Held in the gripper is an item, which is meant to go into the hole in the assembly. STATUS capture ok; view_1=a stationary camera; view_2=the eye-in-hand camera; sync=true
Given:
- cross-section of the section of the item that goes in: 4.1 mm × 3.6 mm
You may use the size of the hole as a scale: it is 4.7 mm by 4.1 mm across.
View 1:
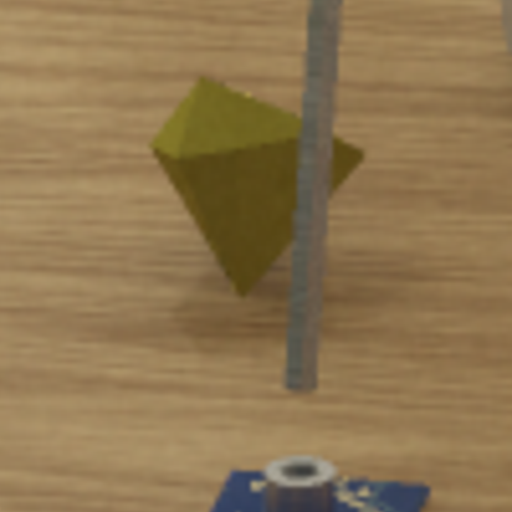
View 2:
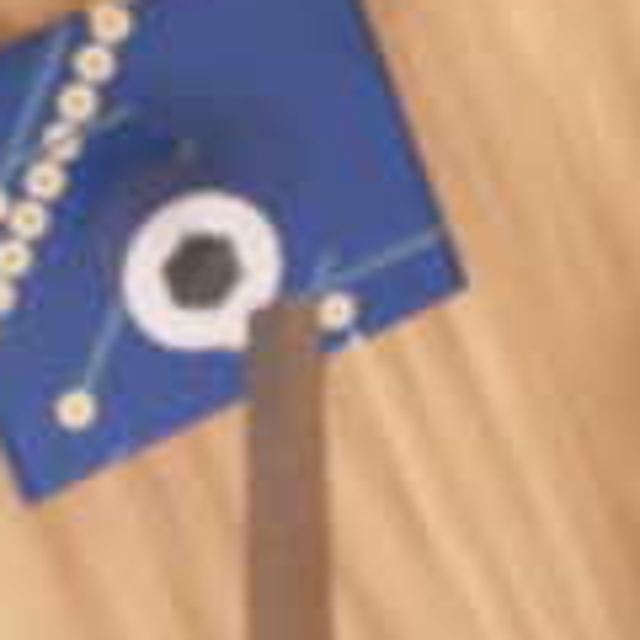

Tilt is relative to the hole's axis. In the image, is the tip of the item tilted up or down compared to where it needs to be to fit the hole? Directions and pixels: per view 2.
up
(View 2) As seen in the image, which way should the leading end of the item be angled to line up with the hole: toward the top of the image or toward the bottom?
bottom
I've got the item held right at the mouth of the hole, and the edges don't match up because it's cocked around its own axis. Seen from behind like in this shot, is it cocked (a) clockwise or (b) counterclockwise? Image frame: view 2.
a
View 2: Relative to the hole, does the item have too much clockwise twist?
Yes.
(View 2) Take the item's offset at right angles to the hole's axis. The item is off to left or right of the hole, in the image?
Right
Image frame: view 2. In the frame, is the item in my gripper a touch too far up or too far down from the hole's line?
up
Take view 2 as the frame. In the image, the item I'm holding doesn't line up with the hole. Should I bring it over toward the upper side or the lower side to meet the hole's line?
lower
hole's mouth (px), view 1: (299, 471)
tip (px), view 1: (300, 390)
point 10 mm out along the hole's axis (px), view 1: (298, 389)
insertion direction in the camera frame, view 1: [0.01, 0.88, 0.47]
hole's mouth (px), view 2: (202, 272)
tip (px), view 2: (284, 329)
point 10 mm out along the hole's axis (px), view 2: (265, 341)
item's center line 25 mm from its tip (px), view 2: (288, 611)
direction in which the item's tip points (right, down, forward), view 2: [0.00, -0.35, 0.94]
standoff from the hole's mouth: 10.4 mm
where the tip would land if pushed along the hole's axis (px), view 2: (218, 257)
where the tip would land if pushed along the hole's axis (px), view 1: (301, 475)
